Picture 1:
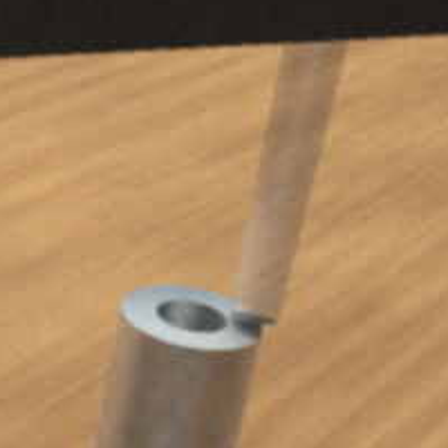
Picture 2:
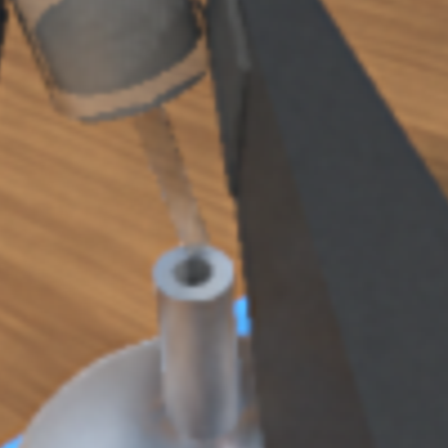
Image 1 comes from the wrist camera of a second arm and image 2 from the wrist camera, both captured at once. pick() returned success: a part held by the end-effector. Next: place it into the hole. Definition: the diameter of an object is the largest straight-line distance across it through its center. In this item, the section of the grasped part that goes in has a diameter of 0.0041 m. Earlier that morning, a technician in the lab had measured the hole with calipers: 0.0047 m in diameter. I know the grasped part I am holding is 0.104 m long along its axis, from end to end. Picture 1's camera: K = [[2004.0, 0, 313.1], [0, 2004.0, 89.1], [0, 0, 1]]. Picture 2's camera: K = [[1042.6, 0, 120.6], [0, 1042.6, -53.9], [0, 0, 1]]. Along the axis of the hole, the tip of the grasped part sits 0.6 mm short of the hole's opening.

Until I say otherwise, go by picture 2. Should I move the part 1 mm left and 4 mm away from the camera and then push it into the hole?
No. That move goes the wrong way. Tilt the part's upper end 13.8° right and 4.8° towards the camera, pivoting on its lower end. Shift the part 1 mm left and 4 mm towards the camera. Then slide it straight in.
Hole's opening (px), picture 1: [192, 316]
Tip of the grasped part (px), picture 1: [253, 318]
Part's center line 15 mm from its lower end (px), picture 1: [305, 93]
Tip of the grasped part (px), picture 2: [196, 245]
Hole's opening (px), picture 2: [193, 271]
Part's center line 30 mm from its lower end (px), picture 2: [115, 24]
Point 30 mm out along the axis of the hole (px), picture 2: [176, 46]
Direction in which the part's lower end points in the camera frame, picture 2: [0.32, 0.90, 0.31]
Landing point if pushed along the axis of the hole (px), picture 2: [197, 248]
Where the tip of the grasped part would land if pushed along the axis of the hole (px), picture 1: [251, 325]

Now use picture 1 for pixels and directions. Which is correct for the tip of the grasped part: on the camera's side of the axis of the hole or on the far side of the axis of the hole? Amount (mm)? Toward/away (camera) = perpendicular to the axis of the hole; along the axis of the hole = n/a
0 mm

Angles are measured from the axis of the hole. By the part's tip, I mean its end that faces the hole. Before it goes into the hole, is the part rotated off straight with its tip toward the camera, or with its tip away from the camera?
It's rotated with its tip toward the camera.

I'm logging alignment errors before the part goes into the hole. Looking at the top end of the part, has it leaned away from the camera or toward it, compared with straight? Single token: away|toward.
away
